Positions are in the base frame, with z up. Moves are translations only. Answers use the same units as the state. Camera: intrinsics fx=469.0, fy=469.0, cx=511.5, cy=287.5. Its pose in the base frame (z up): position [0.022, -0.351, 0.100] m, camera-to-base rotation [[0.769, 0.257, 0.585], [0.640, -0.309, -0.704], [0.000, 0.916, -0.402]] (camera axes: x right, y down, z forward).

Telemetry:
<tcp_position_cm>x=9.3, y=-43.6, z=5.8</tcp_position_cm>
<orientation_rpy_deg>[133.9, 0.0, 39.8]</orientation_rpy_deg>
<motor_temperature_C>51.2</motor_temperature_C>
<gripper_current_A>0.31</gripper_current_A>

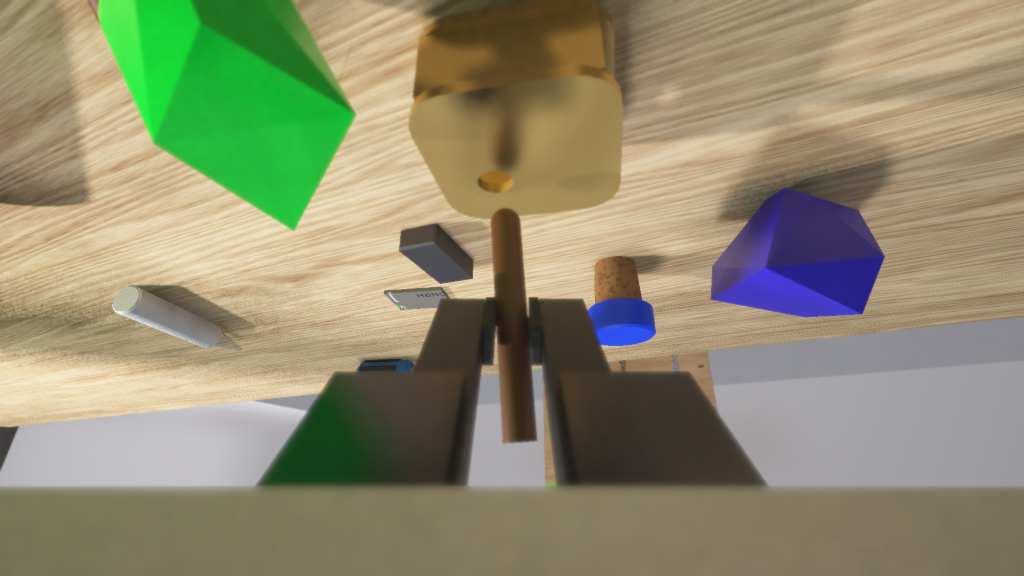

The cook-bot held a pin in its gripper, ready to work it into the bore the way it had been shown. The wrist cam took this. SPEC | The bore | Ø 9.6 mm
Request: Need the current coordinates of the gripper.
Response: x=9.3, y=-43.6, z=5.8

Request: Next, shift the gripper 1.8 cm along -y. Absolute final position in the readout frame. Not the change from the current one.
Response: x=9.3, y=-45.4, z=5.8
